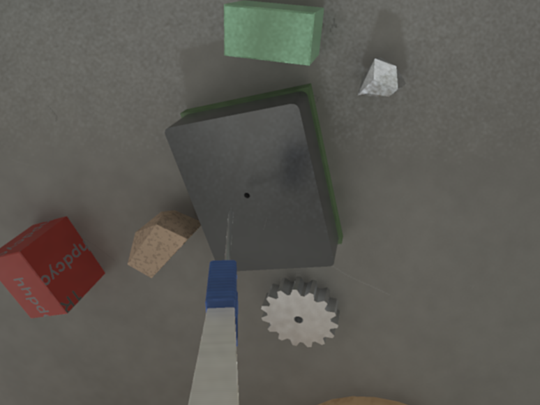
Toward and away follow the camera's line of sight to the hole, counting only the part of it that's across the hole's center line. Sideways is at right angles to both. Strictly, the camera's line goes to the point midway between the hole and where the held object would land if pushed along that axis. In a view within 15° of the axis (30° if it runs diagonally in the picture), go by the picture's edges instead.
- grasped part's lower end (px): (231, 208)
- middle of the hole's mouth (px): (246, 195)
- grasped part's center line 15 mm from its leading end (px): (229, 231)
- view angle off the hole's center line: 34°
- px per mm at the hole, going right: 2.1
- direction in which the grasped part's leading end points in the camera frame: [-0.04, -0.66, 0.75]
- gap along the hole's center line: 13 mm
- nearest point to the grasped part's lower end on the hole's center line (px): (238, 208)
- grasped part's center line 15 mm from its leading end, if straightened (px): (219, 226)
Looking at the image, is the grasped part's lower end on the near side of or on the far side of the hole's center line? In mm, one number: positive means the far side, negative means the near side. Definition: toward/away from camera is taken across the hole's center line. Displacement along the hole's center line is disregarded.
2
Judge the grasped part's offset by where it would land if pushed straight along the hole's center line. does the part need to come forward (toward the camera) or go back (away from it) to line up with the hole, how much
forward, 2 mm
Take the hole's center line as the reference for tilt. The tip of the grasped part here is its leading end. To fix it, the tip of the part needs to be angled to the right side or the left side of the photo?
It needs to be angled to the right side.
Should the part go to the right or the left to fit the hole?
It should go to the right.
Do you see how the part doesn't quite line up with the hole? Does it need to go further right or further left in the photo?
It needs to go further right.
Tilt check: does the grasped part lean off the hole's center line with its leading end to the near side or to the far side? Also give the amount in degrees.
1° to the near side
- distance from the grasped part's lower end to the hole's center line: 3 mm
